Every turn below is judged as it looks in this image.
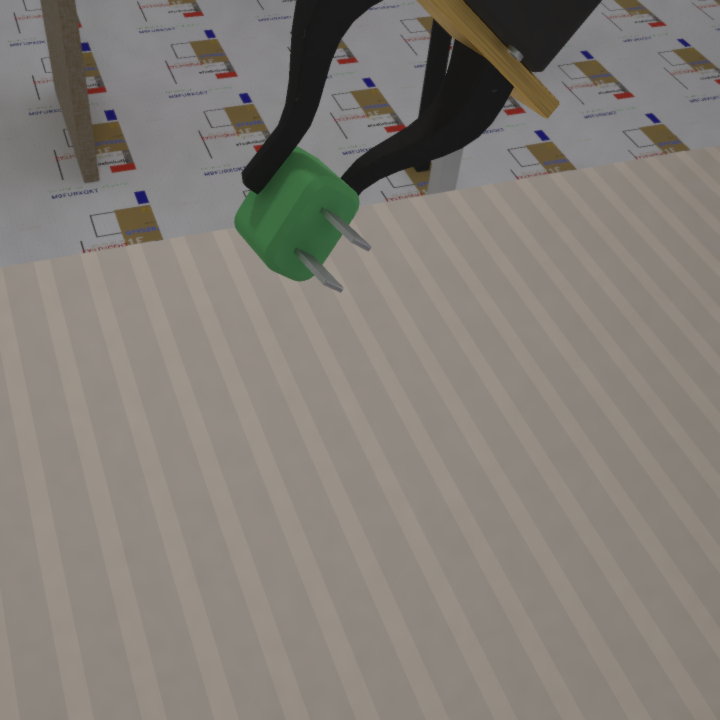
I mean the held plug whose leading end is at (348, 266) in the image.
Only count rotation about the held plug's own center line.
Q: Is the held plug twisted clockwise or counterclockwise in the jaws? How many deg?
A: counterclockwise, 5.3 deg
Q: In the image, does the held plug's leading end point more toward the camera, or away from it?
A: toward
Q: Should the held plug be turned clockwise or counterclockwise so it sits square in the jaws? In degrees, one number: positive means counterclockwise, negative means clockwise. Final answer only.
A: -5.3
